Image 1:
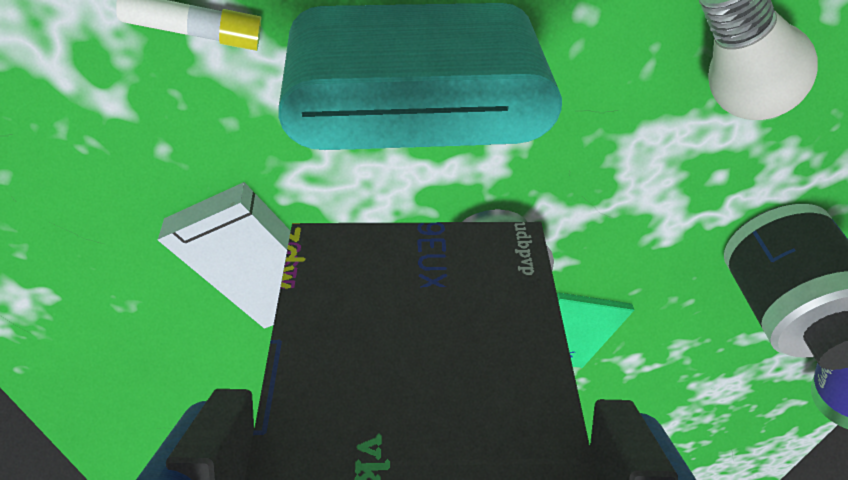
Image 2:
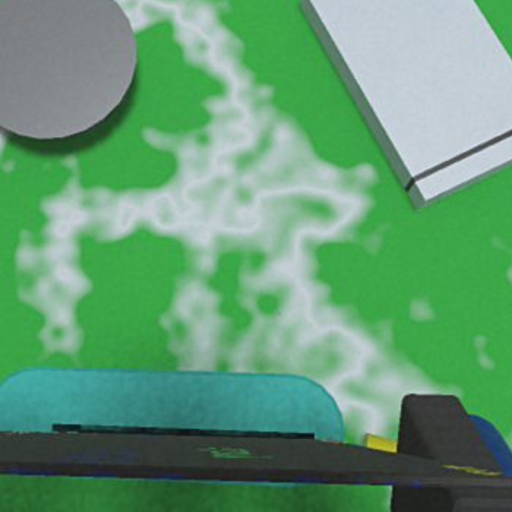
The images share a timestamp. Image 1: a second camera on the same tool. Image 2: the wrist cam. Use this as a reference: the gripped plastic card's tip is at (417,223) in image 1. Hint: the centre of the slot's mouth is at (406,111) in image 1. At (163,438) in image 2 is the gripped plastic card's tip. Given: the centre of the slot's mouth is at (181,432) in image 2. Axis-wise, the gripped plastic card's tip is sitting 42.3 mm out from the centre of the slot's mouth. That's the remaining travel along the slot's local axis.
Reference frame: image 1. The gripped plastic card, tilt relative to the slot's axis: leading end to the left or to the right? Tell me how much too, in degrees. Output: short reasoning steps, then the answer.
Leading end at (417,223)
50 mm back along its center line: (420,441)
If it were straight, that would be at (439,440)
The difference has a component of 18.9 px to the left
At about 6.21 px/mm, that's 18.9 / 6.21 = 3.0 mm
Its back end leans asin(3.0 / 50) = 3° that way, so its leading end points to the right
So: Right, 3°
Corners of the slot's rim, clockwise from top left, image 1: (304,111), (506,105), (505,111), (304,117)
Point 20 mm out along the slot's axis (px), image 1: (411,159)
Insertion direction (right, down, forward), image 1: [-0.08, -0.72, 0.69]
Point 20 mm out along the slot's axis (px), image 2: (173,434)
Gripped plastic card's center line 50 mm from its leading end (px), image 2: (151,450)
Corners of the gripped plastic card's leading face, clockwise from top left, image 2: (8,431), (321,439), (321,445), (8,436)
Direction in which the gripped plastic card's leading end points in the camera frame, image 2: [0.04, 0.27, 0.96]
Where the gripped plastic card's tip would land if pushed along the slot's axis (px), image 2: (182,433)
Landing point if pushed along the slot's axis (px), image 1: (405,111)
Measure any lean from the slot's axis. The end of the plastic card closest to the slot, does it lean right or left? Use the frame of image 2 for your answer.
It leans left.
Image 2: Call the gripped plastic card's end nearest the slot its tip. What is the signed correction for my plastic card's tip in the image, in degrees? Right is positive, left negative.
4°
